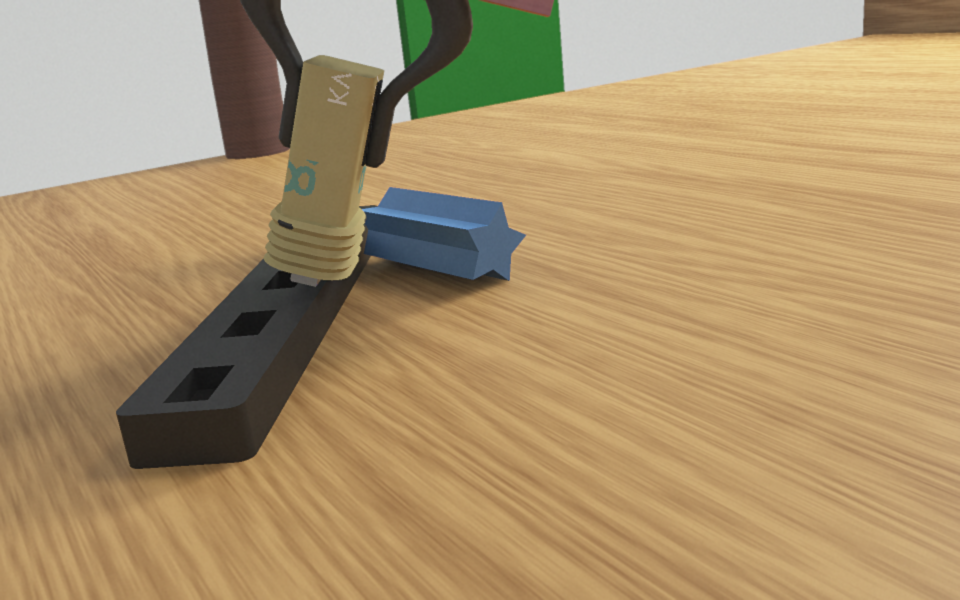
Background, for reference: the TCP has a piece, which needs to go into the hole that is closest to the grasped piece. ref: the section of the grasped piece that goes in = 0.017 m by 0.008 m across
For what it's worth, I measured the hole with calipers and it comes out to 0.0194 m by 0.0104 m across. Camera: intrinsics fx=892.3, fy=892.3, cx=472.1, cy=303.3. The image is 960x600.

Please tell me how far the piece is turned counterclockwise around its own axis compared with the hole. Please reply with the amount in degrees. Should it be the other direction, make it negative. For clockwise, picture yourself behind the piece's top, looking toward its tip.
0
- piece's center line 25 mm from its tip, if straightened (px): (295, 196)
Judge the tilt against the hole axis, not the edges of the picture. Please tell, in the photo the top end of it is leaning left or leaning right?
right
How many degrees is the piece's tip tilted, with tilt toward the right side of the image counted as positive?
-18°
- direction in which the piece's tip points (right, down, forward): [-0.22, 0.91, 0.35]
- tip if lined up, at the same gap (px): (285, 274)
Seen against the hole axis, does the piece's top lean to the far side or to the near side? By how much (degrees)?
6 degrees to the near side
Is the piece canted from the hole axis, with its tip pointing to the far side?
yes
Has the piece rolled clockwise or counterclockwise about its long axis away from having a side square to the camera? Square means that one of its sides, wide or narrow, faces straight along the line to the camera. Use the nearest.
clockwise
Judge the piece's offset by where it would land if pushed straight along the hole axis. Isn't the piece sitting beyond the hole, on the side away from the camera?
No
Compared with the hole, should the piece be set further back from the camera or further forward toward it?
Further back
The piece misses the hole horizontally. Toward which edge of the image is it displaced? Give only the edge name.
right
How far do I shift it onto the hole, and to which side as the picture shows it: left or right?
7 mm to the left
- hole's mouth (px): (286, 279)
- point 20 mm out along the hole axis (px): (274, 217)
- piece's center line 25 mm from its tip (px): (322, 198)
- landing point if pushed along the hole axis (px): (310, 279)
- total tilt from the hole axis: 19 degrees
